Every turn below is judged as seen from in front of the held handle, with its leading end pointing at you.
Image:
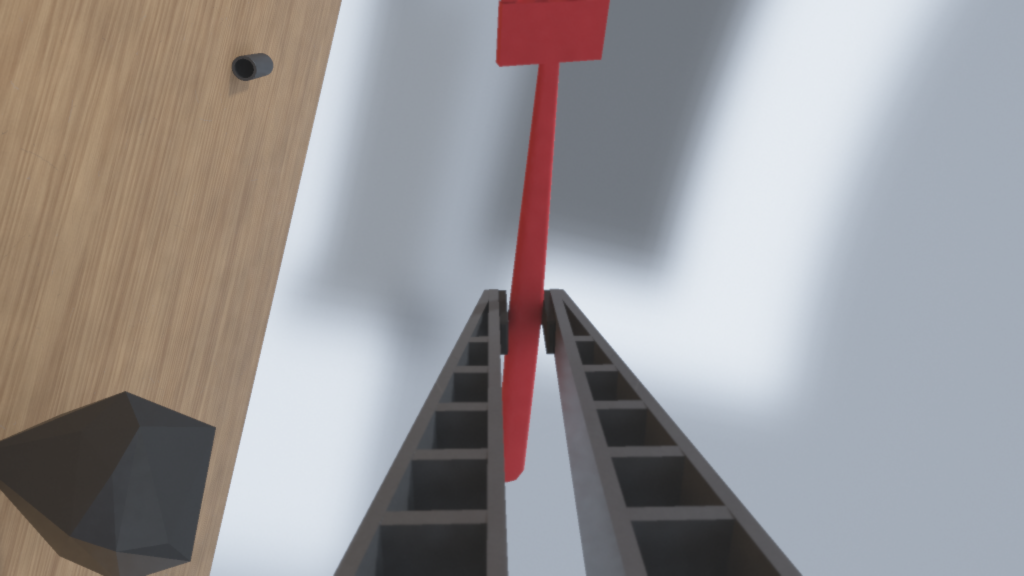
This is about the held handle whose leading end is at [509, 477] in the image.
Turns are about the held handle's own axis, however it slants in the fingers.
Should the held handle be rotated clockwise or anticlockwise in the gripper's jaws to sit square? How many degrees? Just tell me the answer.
17° anticlockwise

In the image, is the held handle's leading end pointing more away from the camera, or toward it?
Away

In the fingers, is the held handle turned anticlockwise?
No
